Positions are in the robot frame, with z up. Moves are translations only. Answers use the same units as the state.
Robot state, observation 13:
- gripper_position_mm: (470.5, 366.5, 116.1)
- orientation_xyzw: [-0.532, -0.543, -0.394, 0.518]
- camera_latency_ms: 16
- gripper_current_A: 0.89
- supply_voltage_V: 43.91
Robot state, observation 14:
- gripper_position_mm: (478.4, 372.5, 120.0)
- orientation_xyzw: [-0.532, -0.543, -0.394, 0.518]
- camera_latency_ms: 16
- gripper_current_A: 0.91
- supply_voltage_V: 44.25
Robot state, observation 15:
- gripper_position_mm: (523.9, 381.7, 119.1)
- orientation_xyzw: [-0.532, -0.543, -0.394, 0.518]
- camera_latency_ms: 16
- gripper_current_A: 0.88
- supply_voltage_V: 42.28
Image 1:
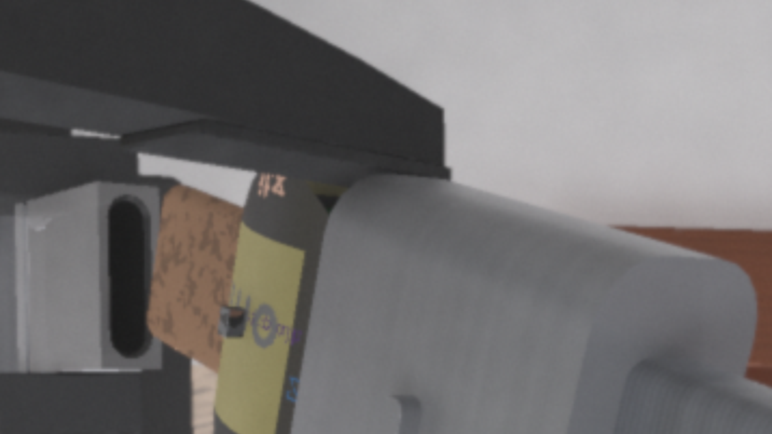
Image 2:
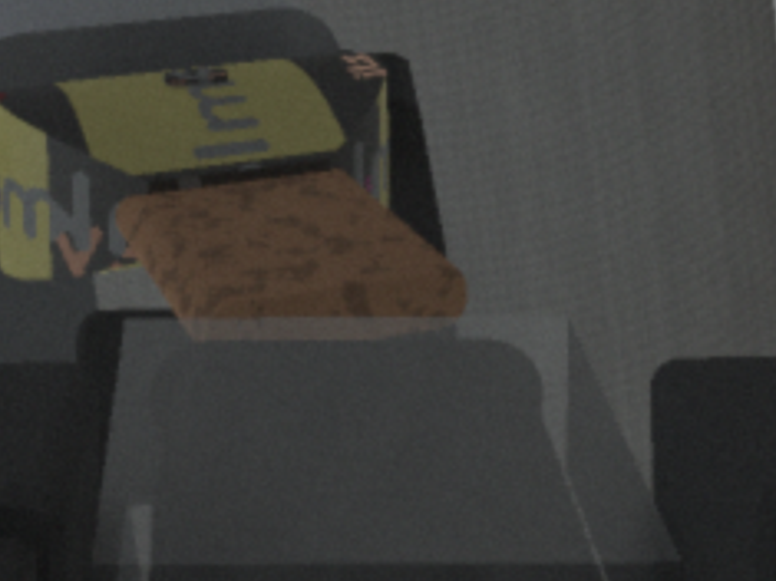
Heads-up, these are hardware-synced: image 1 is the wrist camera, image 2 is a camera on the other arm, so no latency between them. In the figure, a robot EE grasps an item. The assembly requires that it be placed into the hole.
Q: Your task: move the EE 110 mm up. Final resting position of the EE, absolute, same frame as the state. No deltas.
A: (523.9, 381.7, 229.1)
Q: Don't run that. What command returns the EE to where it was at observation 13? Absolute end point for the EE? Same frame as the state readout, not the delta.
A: (470.5, 366.5, 116.1)
